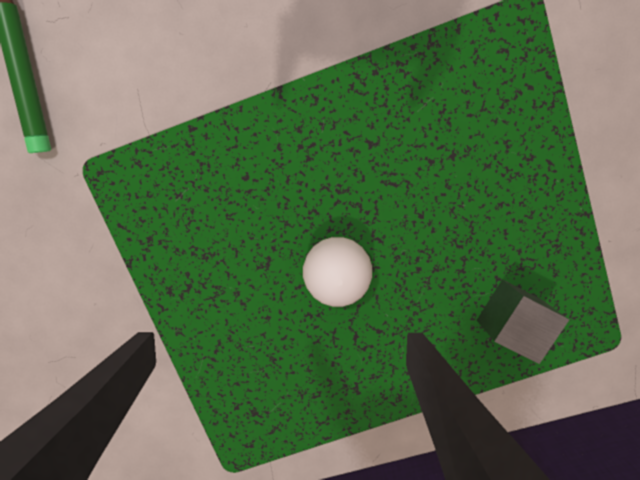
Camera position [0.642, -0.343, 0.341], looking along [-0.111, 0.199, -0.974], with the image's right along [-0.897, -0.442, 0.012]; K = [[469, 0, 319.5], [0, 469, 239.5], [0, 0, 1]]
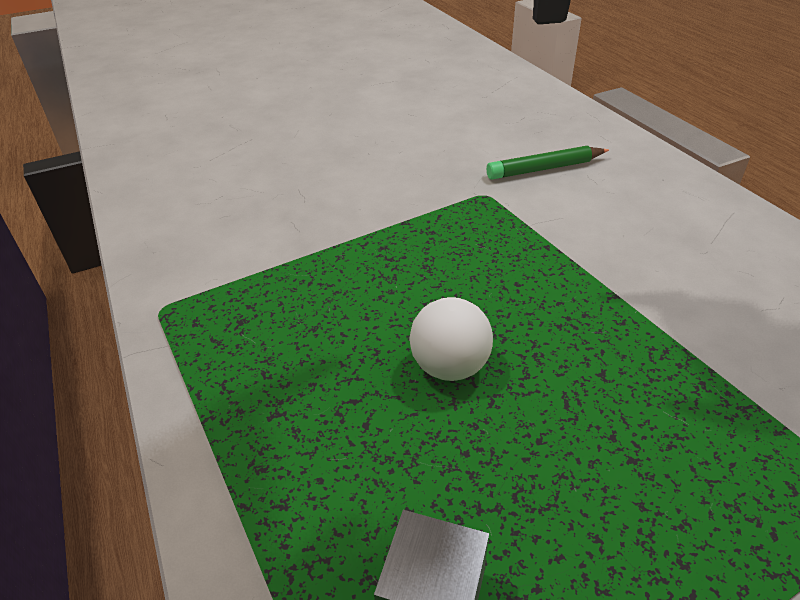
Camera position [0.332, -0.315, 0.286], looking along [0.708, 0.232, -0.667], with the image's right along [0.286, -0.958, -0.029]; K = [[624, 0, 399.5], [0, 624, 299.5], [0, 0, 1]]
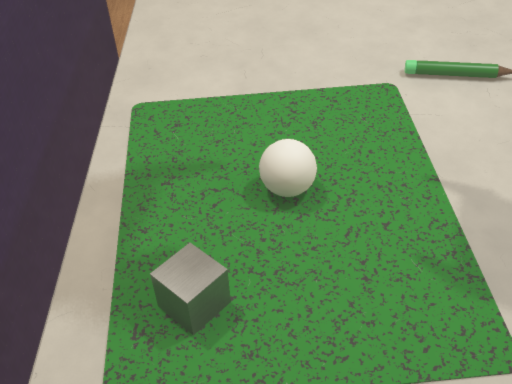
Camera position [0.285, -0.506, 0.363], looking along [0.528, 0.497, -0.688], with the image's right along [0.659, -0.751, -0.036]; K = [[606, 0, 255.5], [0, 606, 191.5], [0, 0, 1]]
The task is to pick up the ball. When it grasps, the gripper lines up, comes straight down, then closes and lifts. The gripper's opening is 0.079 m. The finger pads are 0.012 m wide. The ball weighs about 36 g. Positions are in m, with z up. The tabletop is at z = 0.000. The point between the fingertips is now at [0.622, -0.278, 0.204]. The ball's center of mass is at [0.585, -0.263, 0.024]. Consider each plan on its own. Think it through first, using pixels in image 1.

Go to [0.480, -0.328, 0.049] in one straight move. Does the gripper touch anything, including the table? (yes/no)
Path of the gripper's tip: [281, 348] to [528, 264]
Height above the table: 0.204 m to 0.049 m
Nothing is in the way.
Answer: no

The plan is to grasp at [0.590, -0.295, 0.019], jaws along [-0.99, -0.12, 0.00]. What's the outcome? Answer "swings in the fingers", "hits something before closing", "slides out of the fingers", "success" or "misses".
Open fingertips: [297, 208] and [403, 244]
Their height above the table: 0.019 m
Way in: clear.
Between the pads: nothing. They close 0.003 m to the side of it.
Answer: misses

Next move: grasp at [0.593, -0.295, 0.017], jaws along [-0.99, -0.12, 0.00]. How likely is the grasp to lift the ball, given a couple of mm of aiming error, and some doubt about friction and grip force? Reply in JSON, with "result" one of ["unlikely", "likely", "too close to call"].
Open fingertips: [293, 206] and [399, 242]
Their height above the table: 0.017 m
Way in: clear.
Between the pads: nothing. They close 0.003 m to the side of it.
Answer: {"result": "unlikely"}
